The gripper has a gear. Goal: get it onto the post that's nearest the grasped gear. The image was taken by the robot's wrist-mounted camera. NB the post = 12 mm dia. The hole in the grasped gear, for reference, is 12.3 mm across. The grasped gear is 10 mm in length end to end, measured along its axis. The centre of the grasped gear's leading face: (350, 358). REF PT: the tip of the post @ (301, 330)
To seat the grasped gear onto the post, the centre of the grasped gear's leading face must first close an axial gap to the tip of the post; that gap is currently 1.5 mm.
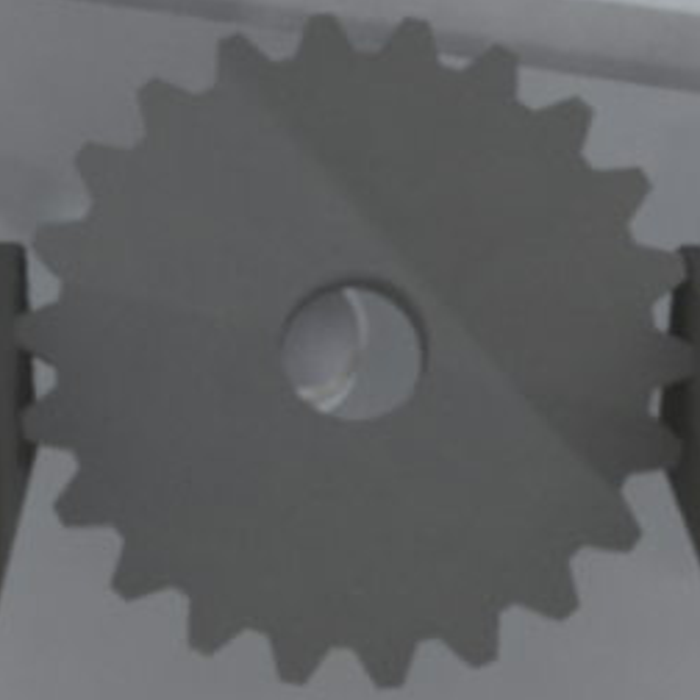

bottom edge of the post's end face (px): (301, 388)
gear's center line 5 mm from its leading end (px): (352, 351)
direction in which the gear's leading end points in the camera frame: [-0.01, 0.10, 1.00]
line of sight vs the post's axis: 7°
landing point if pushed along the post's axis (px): (350, 360)
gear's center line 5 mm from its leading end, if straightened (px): (352, 351)
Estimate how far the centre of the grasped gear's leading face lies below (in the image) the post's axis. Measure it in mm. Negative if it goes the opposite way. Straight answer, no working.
3
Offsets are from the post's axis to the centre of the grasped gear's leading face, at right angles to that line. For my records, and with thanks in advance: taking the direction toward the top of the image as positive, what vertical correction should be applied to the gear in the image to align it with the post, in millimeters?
+3 mm
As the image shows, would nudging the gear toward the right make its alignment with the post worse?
Yes
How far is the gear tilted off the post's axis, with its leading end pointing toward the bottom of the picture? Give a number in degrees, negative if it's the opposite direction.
0
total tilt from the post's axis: 0°
